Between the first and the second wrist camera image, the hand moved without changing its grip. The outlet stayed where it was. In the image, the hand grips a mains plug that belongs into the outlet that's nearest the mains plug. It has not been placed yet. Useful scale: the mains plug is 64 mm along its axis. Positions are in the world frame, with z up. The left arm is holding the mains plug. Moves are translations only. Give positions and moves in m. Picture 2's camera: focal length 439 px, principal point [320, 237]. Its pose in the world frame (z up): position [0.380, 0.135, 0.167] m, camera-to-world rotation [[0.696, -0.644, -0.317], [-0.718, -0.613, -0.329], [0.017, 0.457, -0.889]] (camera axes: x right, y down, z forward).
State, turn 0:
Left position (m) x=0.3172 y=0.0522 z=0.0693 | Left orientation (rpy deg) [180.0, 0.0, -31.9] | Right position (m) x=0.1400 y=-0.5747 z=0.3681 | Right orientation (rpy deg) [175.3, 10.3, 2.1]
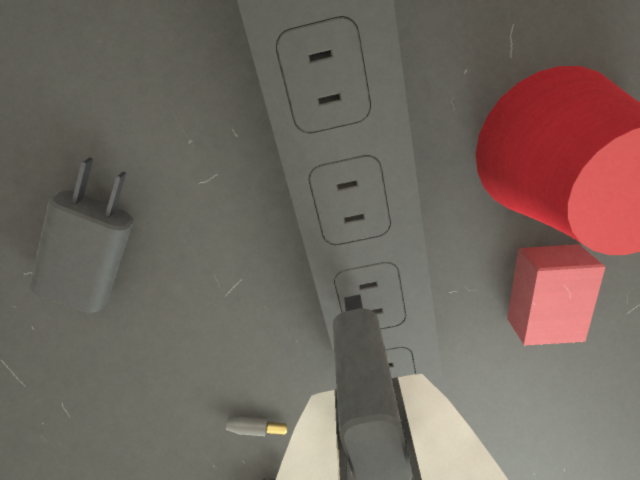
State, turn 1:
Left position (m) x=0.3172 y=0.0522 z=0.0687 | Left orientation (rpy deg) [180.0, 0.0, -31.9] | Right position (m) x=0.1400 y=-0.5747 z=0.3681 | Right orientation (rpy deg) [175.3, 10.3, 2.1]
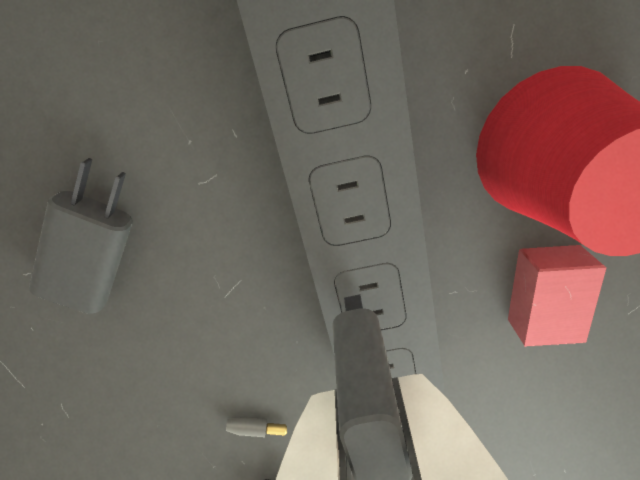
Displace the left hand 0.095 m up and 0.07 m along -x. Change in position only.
x=-0.0700 y=0.0000 z=0.0950
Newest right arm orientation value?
[175.3, 10.3, 2.1]
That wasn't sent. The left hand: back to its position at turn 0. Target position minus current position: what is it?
x=0.0000 y=0.0000 z=0.0006
